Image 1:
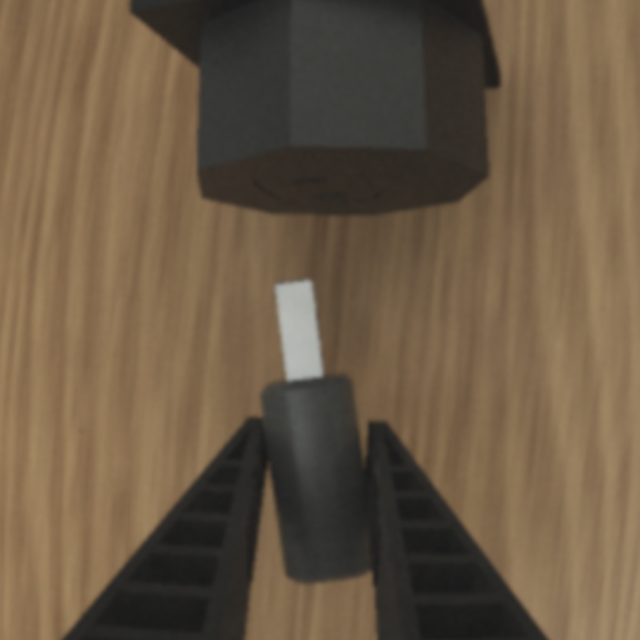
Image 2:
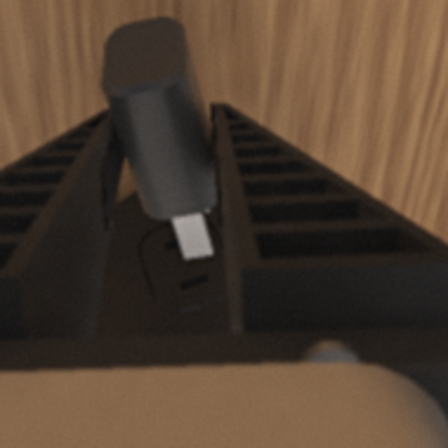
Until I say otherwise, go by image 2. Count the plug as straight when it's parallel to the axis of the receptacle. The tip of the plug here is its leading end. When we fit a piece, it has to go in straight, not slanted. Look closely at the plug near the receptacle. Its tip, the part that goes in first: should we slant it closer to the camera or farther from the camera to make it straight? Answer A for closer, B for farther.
B
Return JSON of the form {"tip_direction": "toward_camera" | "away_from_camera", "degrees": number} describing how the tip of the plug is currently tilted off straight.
{"tip_direction": "toward_camera", "degrees": 3.5}
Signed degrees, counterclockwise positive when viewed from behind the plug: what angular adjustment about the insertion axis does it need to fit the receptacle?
+15.9
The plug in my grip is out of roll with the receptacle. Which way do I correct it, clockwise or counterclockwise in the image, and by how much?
Counterclockwise, by 15.9°.
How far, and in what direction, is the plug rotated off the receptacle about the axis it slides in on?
15.9 degrees clockwise
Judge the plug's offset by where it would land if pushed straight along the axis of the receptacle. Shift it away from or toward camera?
Away
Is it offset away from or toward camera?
Toward
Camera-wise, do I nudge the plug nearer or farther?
farther
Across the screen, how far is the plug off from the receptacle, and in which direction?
4.0 mm to the right
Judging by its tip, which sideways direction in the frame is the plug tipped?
Right
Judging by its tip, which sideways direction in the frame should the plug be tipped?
Left
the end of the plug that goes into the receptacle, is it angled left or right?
right
